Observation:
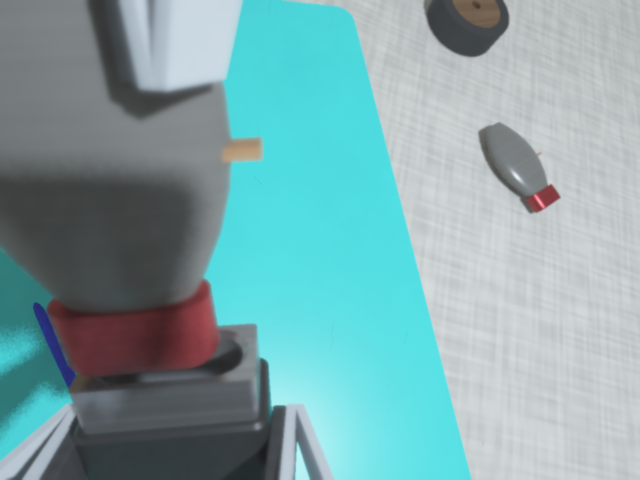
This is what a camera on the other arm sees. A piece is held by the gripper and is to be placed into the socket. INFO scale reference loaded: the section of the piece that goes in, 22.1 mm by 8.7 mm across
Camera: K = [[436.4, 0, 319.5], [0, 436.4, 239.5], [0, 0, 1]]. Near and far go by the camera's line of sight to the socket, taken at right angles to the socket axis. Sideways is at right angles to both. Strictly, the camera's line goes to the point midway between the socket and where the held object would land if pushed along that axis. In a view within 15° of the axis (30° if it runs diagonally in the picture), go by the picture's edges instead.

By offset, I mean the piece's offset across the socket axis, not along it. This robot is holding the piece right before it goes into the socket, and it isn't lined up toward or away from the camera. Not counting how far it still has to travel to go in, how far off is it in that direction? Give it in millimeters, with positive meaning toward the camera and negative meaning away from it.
+1 mm
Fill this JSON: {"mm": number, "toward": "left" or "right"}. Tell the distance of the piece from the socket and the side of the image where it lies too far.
{"mm": 3, "toward": "left"}
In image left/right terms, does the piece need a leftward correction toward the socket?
No
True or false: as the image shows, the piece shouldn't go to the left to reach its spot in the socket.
True
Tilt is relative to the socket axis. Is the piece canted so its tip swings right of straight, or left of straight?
Right
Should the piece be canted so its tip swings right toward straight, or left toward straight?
Left
